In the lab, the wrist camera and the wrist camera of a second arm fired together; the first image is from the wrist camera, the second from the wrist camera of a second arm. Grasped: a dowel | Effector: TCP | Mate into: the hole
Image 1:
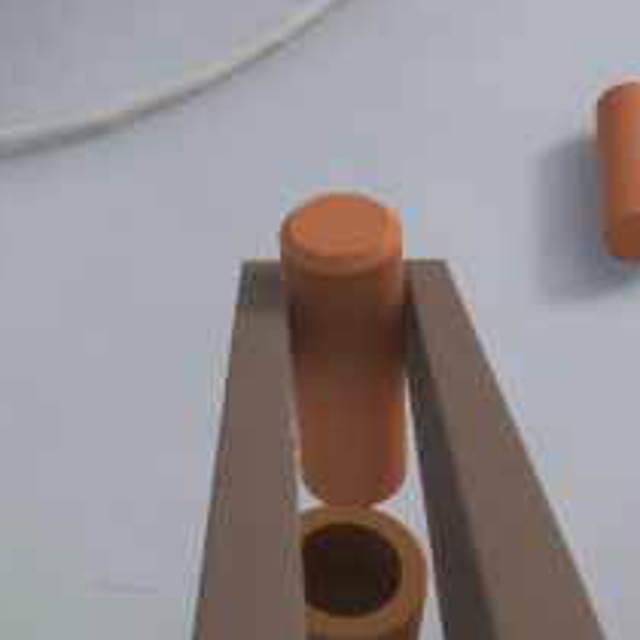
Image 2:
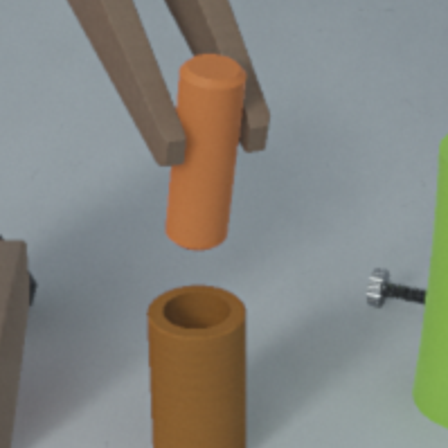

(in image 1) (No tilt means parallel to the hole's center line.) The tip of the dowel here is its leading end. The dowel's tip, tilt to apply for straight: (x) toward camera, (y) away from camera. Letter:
y
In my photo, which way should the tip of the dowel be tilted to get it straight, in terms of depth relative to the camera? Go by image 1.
Away from the camera
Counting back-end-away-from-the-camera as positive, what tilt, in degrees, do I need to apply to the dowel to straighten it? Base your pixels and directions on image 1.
-5 degrees
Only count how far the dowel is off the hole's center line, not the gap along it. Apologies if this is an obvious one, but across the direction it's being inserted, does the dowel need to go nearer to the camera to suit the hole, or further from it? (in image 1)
nearer
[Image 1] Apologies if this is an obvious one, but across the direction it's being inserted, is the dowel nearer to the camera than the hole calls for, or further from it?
further
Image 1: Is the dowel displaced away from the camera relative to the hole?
Yes
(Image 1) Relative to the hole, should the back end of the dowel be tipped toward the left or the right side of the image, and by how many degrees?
Toward the right side, 5 degrees
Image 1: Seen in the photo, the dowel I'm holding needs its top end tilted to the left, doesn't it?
No
